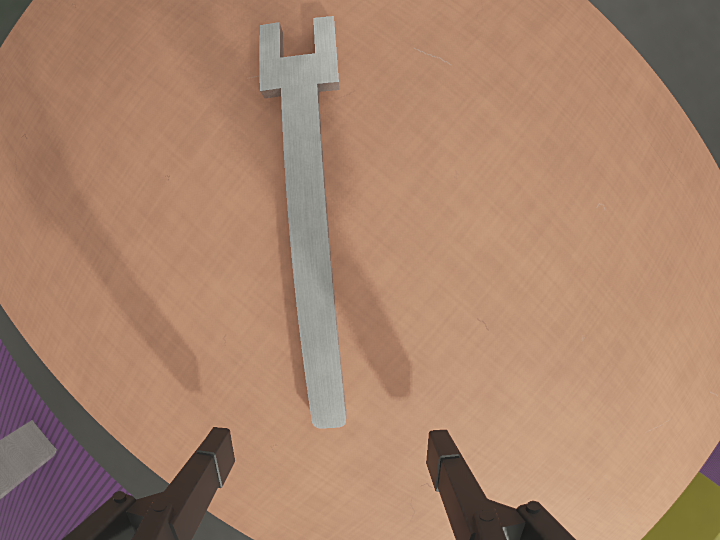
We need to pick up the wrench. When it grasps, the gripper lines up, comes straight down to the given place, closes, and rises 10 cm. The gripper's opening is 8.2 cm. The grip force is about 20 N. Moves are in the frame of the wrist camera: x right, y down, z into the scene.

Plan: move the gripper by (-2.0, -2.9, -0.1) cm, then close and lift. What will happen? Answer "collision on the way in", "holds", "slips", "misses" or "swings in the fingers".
misses

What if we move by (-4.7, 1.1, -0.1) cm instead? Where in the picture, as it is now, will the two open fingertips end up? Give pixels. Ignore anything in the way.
(145, 451) and (315, 470)
